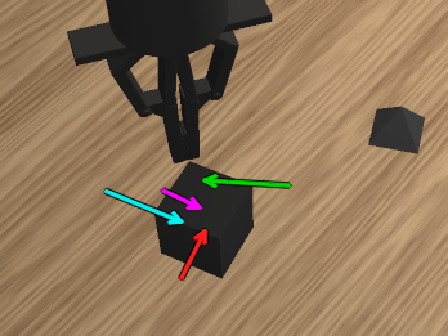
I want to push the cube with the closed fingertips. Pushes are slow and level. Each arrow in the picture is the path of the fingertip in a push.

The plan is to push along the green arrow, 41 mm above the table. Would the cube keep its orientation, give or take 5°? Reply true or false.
false
